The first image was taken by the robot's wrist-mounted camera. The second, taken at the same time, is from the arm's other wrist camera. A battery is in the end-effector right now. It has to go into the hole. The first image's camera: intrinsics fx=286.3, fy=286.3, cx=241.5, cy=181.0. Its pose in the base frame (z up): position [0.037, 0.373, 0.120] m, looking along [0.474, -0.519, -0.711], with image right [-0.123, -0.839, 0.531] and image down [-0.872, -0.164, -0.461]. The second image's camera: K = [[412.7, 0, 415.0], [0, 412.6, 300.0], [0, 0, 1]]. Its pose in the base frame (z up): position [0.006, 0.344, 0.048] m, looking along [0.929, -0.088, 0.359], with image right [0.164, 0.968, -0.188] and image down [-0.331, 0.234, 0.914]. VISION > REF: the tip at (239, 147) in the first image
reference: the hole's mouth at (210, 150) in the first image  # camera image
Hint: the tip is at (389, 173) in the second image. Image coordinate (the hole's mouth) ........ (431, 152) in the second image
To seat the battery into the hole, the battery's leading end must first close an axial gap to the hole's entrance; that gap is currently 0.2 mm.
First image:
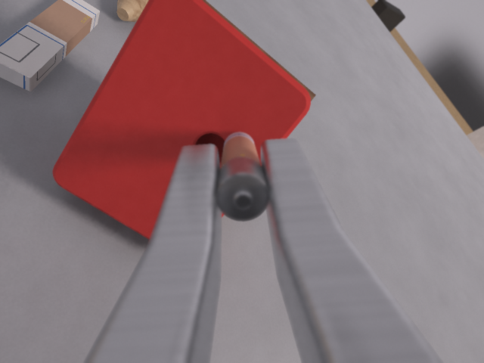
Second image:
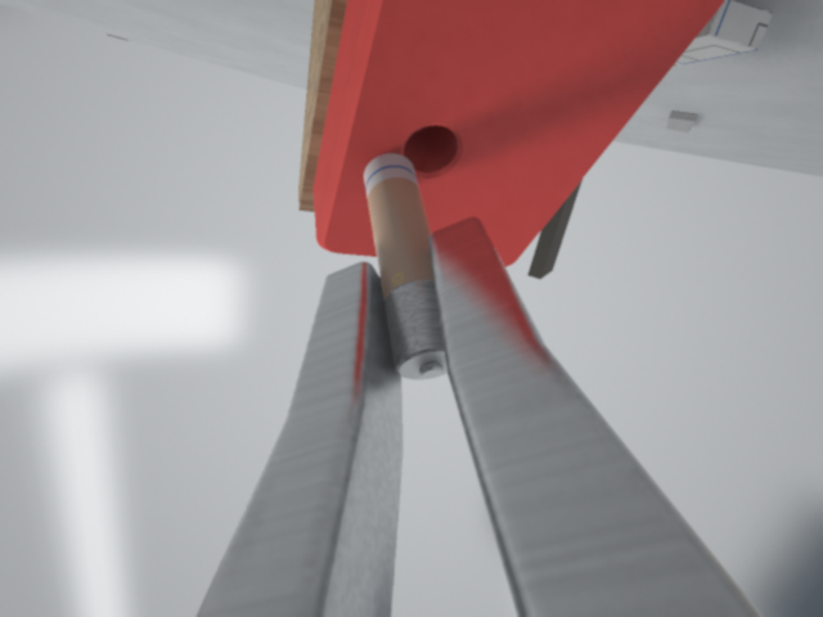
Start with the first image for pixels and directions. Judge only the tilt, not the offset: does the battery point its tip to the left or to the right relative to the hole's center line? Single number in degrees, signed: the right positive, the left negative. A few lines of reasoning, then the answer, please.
Tip at (239, 147)
30 mm back along its center line: (241, 175)
If it were straight, that would be at (241, 175)
The difference has a component of 0.0 px to the left
At about 4.11 px/mm, that's 0.0 / 4.11 = 0.0 mm
Its tail end leans asin(0.0 / 30) = 0° that way
Answer: 0
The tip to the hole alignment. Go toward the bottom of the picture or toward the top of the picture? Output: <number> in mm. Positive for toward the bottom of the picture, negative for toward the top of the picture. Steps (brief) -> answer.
Tip at (239, 147), hole at (210, 150)
Gap along the axis ≈ 0.2 mm
Pushed straight in, it lands at (239, 147)
Its miss has a component of 2.8 px toward the top of the picture
Scale that way ≈ 2.86 px/mm
Offset = 2.8 / 2.86 = 1.0 mm
Answer: 1.0
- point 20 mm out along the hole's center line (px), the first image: (205, 167)
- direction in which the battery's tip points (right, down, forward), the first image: [-0.03, -0.34, 0.94]
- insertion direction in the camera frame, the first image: [-0.03, -0.34, 0.94]
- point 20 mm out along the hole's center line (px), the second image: (454, 224)
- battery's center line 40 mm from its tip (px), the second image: (425, 343)
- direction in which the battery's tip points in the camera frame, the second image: [-0.18, -0.82, 0.54]
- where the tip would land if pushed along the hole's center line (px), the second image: (389, 173)
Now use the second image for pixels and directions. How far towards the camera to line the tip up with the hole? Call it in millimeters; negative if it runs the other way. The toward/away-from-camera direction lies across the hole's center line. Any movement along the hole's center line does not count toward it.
2.0
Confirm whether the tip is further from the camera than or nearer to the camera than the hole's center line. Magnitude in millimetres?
further, 2.0 mm
